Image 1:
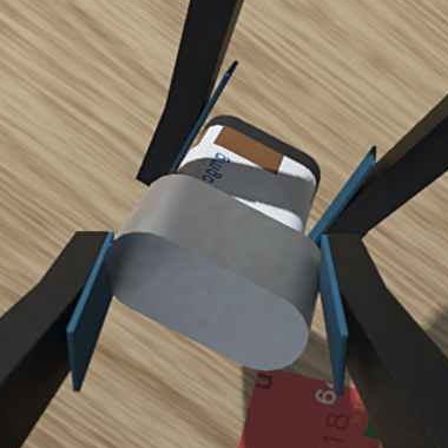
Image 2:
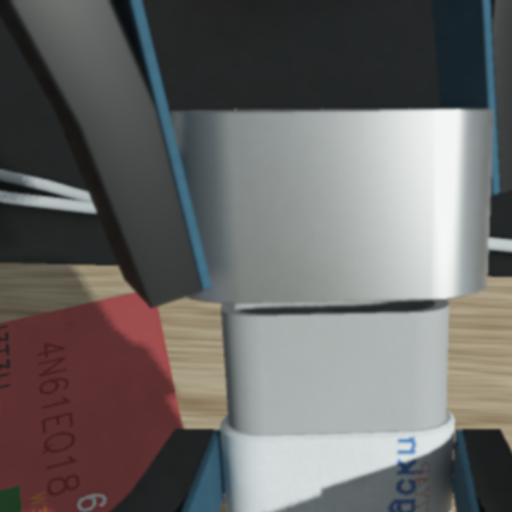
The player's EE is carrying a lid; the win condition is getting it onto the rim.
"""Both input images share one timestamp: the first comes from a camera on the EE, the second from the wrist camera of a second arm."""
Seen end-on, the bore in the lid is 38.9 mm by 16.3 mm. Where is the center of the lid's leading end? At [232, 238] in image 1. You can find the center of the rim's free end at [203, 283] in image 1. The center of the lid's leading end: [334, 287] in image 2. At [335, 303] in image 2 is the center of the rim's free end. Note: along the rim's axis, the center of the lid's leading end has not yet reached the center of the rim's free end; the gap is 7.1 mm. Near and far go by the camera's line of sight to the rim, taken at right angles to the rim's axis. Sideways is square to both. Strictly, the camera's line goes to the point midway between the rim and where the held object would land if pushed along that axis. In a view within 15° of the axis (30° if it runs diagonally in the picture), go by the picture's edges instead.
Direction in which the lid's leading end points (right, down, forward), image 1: [0.22, -0.51, 0.83]
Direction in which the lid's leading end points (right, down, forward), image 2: [0.01, 0.94, 0.35]
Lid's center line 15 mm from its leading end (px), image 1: [214, 278]

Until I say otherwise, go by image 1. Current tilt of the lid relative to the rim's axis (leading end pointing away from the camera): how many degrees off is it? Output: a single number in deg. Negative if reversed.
0
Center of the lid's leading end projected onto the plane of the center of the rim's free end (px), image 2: [336, 336]
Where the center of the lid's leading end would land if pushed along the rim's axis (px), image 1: [239, 222]

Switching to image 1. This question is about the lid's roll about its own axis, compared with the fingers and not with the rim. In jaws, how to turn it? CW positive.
-24°

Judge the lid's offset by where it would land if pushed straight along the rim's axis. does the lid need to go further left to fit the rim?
yes

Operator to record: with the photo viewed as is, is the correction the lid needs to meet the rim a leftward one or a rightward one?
Leftward
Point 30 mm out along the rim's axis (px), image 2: [331, 110]

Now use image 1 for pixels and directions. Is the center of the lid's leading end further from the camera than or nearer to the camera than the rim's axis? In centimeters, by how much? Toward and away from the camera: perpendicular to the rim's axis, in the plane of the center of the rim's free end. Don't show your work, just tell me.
2.07 cm nearer
